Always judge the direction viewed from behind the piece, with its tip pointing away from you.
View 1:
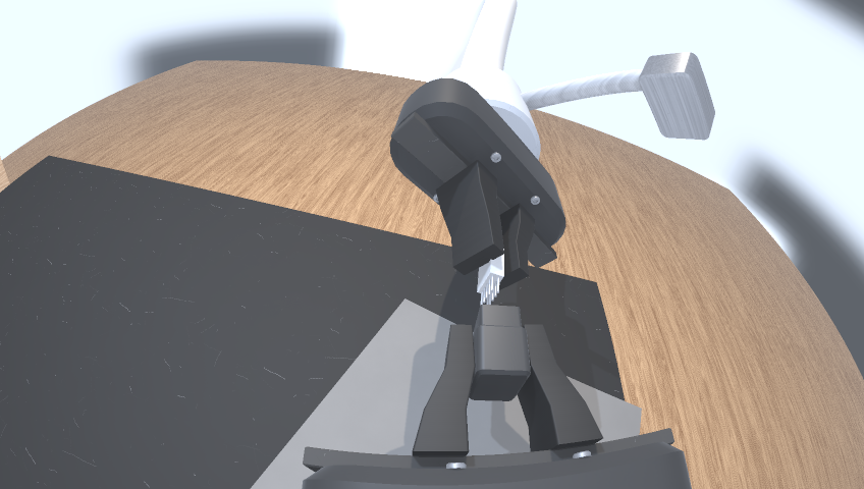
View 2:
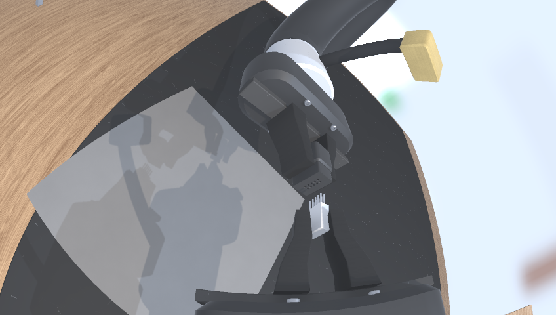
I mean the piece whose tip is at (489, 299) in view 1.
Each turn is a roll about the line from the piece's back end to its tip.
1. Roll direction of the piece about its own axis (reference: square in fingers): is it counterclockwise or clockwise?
Clockwise

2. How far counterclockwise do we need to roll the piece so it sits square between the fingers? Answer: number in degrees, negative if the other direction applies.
29
